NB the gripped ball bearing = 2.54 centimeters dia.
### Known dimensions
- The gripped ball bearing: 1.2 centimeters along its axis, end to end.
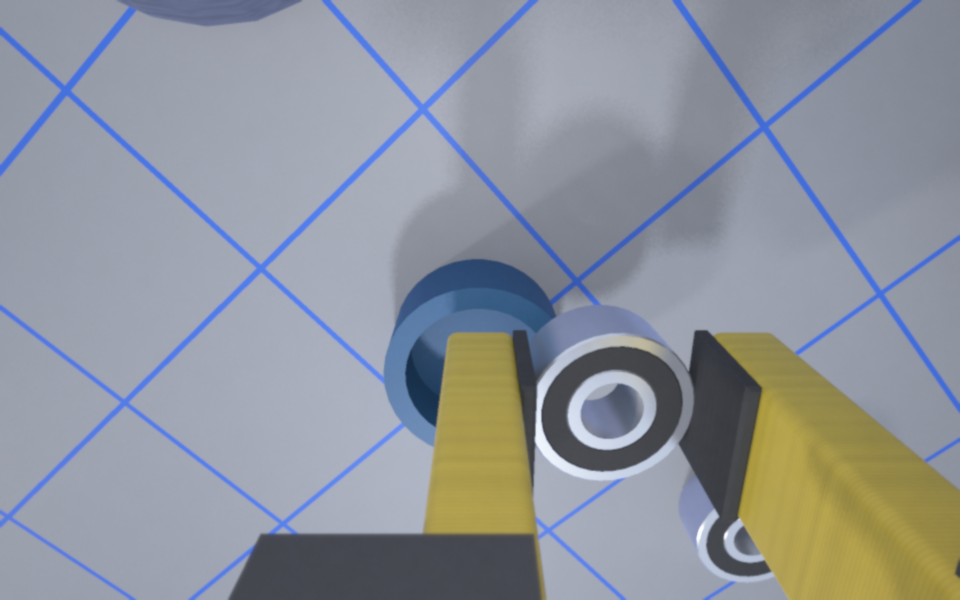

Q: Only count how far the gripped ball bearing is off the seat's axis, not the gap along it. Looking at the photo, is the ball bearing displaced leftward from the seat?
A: No
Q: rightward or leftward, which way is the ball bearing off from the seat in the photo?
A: rightward
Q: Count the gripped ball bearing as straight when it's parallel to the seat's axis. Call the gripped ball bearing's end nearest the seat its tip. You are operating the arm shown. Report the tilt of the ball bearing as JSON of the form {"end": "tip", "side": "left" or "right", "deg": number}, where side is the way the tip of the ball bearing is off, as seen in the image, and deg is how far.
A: {"end": "tip", "side": "left", "deg": 2}
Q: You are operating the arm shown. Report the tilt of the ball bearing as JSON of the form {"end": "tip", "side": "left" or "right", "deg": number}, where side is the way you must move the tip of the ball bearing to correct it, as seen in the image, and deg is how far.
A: {"end": "tip", "side": "right", "deg": 2}
